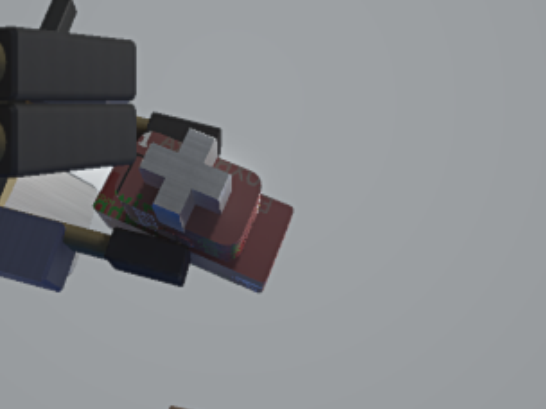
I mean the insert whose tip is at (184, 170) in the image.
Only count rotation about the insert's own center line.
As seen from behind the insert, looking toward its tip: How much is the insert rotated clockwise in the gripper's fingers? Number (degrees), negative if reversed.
-9
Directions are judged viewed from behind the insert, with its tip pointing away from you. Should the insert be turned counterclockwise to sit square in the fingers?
No
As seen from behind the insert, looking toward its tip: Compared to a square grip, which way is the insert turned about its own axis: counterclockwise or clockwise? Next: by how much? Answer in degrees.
9 degrees counterclockwise
